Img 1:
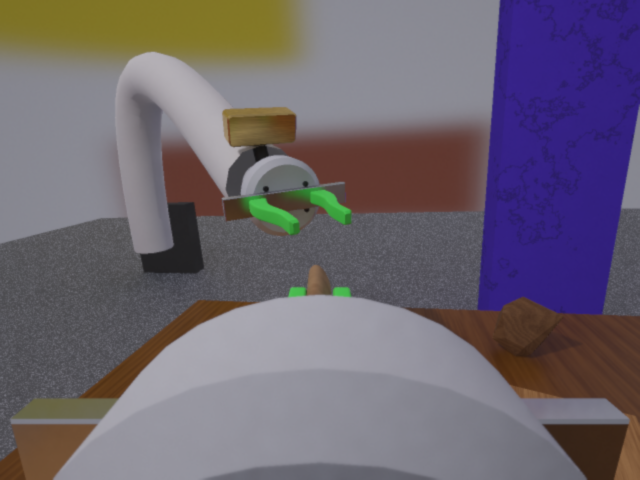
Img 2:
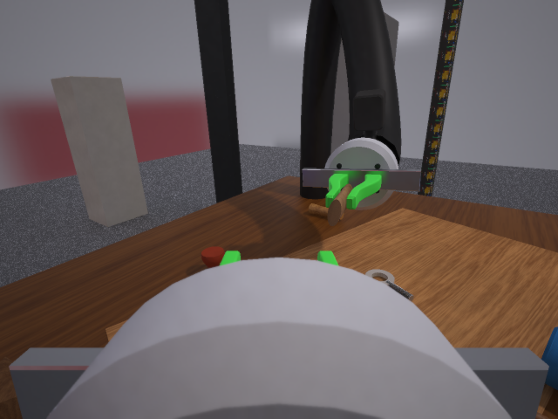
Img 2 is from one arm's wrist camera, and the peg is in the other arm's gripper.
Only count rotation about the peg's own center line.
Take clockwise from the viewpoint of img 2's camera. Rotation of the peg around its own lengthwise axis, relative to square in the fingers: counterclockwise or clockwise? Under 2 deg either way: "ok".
Clockwise

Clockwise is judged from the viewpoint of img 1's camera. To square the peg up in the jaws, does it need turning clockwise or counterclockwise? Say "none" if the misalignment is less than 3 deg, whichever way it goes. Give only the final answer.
Clockwise
